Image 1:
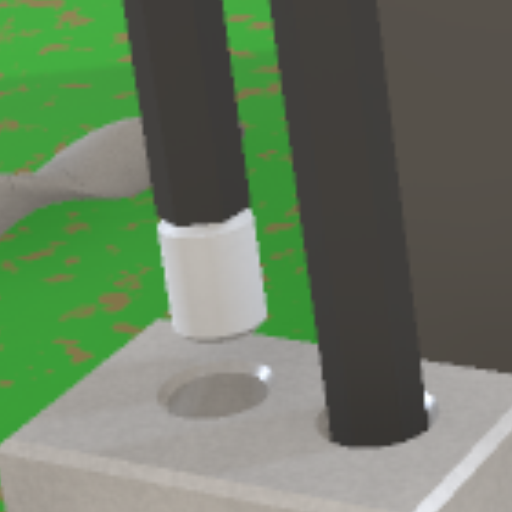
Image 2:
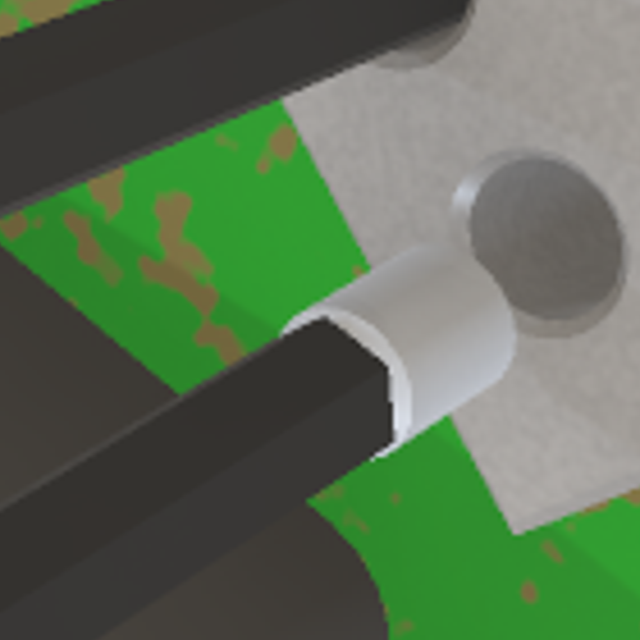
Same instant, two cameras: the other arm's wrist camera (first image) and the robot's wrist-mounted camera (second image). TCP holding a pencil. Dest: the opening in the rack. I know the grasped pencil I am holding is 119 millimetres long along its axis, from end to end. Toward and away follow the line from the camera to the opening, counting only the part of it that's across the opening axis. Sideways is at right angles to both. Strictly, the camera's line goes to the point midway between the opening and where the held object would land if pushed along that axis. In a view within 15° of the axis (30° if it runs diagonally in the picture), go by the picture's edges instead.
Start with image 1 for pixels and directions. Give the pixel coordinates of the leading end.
[221, 329]
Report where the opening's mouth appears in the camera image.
[216, 389]
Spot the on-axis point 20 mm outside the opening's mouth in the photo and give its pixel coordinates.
[185, 194]
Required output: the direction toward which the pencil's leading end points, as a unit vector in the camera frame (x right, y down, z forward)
[0.10, 0.94, 0.34]
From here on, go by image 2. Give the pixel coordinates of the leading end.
[456, 312]
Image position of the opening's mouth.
[536, 243]
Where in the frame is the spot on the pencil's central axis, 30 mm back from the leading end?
[119, 525]
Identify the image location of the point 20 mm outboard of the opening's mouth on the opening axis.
[338, 350]
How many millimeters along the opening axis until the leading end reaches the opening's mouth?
4.1 mm
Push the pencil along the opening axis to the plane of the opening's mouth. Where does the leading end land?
[494, 291]
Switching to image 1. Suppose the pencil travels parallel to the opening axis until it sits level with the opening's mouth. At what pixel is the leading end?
[227, 367]
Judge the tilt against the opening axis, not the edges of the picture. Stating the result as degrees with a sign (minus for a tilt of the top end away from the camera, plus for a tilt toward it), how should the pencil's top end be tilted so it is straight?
+5°
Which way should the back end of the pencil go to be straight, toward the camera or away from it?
Toward the camera, by 5°.
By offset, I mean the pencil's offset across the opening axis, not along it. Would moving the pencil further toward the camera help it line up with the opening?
Yes
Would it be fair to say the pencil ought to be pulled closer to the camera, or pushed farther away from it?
pulled
